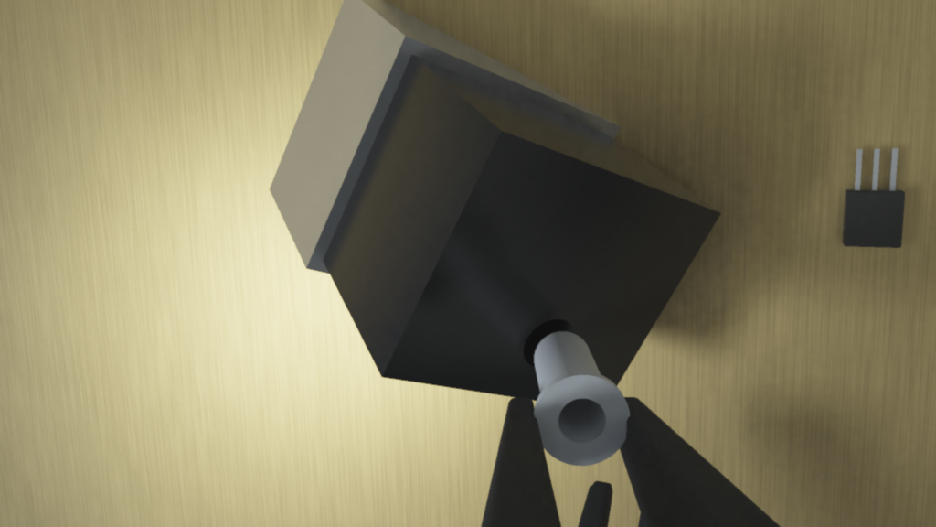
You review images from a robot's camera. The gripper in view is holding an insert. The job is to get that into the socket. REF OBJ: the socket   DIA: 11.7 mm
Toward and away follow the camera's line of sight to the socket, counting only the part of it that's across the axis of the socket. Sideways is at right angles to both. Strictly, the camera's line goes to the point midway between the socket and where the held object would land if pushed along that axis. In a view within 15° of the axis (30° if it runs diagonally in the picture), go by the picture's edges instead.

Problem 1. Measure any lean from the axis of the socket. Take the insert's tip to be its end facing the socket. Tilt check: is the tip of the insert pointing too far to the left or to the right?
right
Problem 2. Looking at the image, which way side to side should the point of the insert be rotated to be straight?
Left
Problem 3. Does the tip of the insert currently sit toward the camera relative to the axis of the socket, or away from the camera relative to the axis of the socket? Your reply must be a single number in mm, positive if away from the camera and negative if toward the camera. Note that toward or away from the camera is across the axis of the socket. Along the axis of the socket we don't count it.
-0.1
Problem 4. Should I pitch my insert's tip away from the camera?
No.
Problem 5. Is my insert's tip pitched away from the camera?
Yes.
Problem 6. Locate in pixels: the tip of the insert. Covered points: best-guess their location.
(562, 358)
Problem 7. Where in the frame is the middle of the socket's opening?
(549, 343)
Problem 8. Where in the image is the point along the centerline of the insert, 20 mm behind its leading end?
(573, 393)
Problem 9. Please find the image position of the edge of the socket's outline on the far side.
(562, 359)
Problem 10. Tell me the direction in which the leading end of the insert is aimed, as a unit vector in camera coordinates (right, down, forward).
[0.02, -0.18, 0.98]
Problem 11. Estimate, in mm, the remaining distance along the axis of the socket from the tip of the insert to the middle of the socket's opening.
5.3 mm
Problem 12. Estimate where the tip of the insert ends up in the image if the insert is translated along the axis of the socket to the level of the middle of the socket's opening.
(549, 343)
